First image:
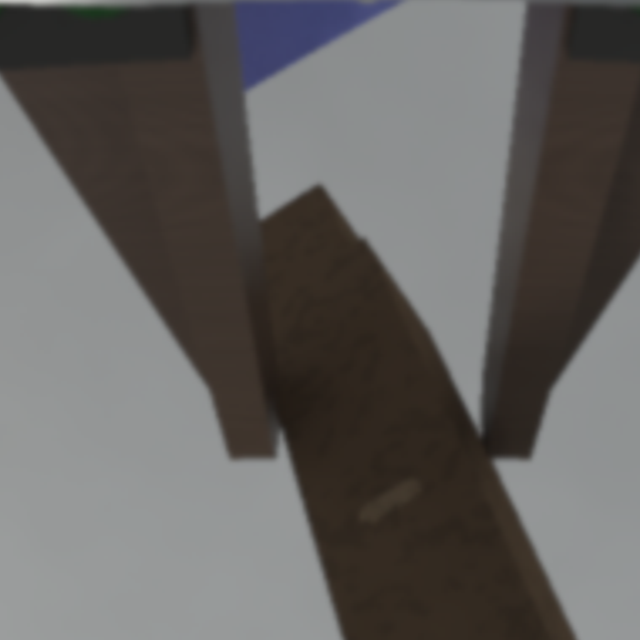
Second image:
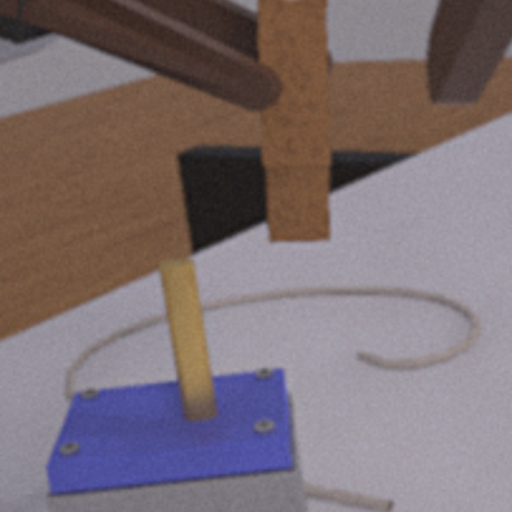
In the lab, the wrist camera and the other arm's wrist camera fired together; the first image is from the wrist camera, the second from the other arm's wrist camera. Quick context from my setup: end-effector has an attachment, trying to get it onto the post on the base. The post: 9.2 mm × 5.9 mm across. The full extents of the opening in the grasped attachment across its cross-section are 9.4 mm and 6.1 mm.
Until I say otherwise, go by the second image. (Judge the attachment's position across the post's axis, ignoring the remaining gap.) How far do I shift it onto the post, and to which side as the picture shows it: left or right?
31.6 mm to the left

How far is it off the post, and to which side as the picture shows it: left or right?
31.6 mm to the right

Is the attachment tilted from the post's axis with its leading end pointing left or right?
left

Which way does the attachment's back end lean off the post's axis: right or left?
right

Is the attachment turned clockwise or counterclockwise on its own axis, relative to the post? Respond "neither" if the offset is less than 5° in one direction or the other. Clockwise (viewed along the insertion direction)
neither

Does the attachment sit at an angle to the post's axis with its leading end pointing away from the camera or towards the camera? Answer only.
towards

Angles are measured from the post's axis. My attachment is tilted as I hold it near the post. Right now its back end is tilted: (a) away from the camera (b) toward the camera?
a

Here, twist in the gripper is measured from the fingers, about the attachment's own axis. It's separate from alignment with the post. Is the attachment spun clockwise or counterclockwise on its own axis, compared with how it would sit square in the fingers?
counterclockwise
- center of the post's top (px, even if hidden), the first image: (163, 61)
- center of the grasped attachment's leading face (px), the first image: (310, 246)
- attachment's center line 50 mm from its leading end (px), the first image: (403, 480)
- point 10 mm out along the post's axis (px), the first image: (154, 91)
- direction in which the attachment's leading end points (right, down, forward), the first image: [-0.23, -0.67, 0.70]
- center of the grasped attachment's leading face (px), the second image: (299, 239)
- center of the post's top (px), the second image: (176, 263)
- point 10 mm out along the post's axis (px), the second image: (170, 225)
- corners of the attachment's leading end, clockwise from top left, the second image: (269, 237), (329, 235), (330, 241), (268, 243)
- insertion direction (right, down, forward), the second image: [0.14, 0.96, 0.25]
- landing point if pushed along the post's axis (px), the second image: (300, 245)
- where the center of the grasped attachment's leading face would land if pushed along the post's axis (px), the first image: (311, 240)
